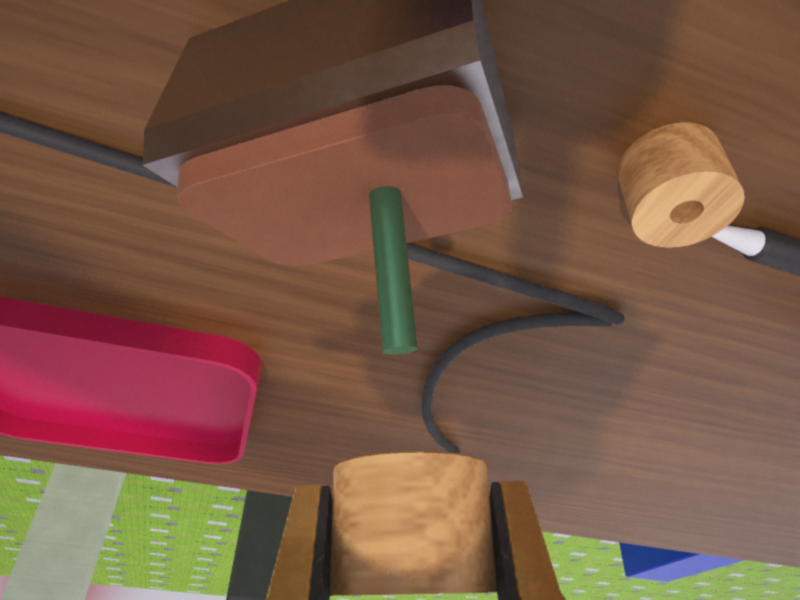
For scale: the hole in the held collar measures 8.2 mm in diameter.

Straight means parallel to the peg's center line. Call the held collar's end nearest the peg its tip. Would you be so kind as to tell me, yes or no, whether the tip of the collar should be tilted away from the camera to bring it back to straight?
No
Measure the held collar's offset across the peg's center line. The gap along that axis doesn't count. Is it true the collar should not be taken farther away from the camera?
No
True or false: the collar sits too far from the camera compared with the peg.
False
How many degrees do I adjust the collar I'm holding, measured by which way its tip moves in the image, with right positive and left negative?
-4°
